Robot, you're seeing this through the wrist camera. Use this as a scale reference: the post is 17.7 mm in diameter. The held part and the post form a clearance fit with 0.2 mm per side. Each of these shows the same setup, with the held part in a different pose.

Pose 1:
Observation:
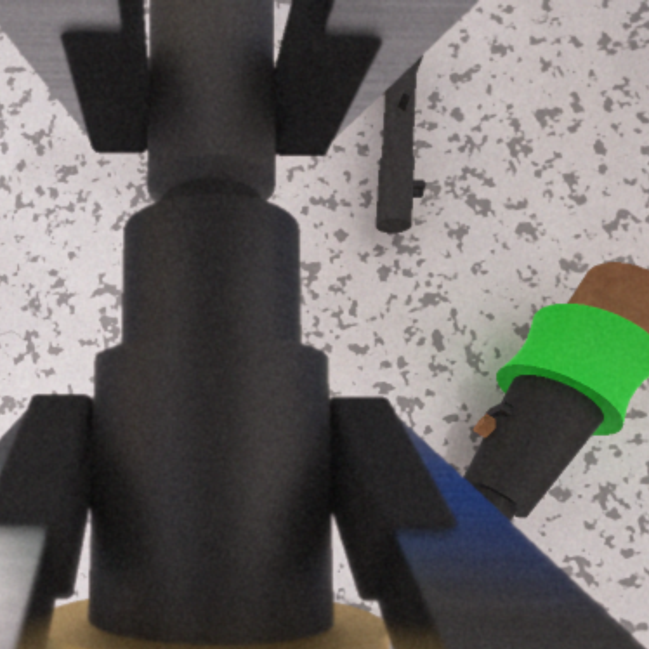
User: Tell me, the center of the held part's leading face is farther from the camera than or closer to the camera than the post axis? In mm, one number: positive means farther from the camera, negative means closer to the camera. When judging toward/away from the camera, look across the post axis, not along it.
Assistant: 0
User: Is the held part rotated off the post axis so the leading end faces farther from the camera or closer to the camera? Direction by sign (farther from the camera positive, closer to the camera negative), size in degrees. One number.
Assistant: 0
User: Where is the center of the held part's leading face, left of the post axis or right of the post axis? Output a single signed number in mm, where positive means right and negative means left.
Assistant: 0
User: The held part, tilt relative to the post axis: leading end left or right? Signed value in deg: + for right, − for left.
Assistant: 0
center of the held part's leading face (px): [210, 234]

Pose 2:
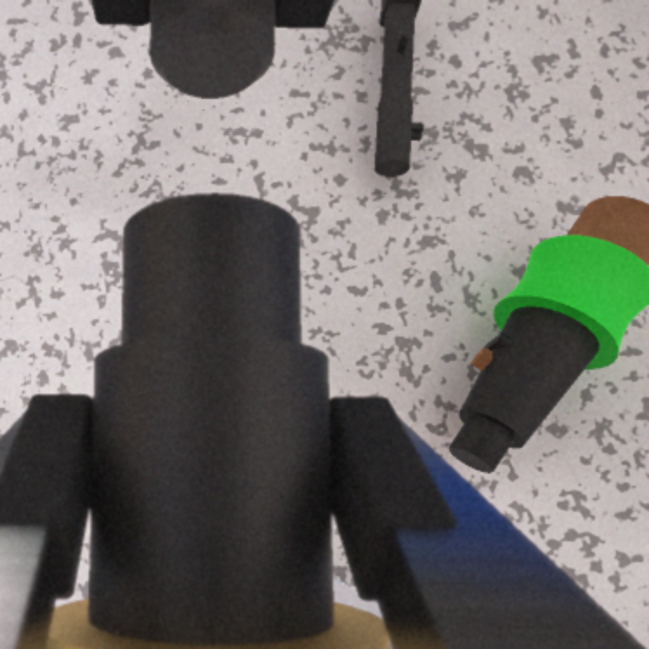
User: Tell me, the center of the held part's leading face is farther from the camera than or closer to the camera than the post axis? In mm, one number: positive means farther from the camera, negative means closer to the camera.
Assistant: 0
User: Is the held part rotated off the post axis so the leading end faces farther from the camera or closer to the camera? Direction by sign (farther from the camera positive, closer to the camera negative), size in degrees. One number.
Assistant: 0
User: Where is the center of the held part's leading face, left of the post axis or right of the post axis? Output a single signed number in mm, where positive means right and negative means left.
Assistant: 0
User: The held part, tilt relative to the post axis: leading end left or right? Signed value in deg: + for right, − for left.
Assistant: 0
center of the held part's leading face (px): [210, 234]

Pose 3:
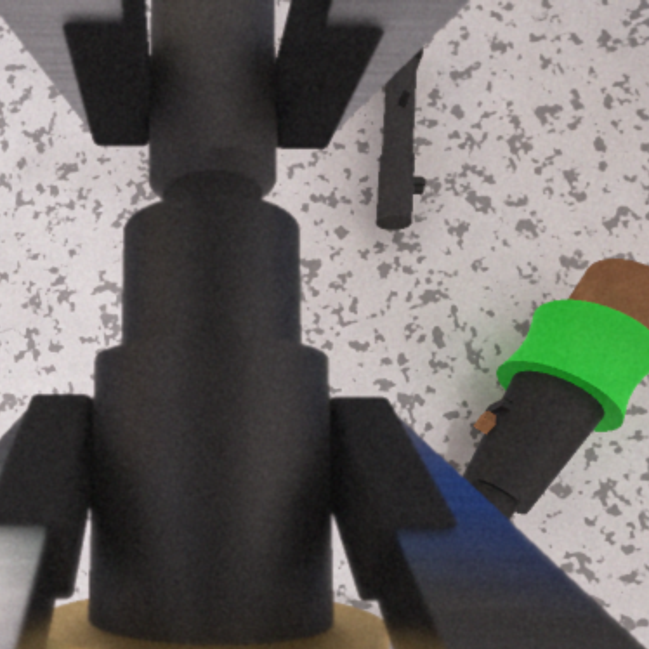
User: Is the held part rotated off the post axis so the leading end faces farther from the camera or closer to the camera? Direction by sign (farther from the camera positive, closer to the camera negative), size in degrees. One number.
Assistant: 0
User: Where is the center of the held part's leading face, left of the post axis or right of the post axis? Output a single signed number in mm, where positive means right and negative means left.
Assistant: 0
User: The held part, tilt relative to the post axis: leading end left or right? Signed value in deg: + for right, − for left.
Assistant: 0
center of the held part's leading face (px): [210, 234]

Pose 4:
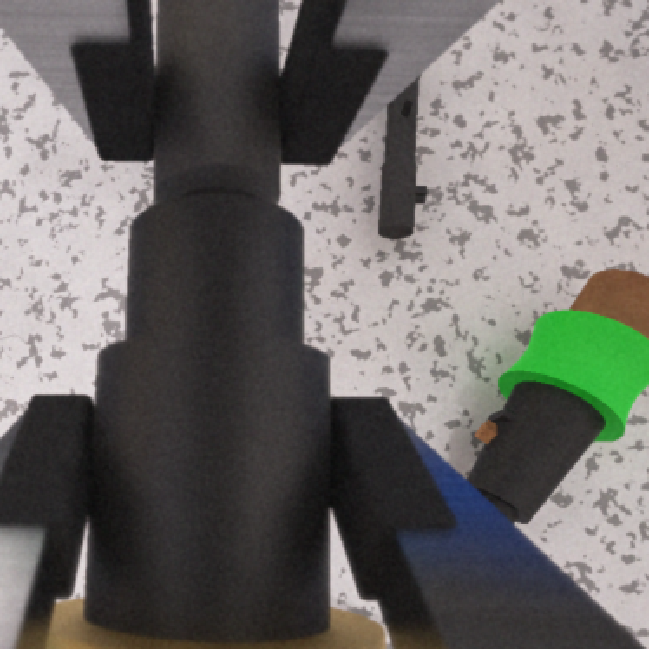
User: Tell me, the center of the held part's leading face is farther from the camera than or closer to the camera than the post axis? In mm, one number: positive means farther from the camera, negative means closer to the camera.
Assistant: 0
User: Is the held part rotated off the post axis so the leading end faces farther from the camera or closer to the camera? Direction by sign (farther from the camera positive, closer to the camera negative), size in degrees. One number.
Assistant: 1
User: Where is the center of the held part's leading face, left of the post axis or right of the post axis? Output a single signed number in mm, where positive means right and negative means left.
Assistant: 0
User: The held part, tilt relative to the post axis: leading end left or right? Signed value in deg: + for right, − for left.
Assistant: 1
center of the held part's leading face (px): [216, 235]
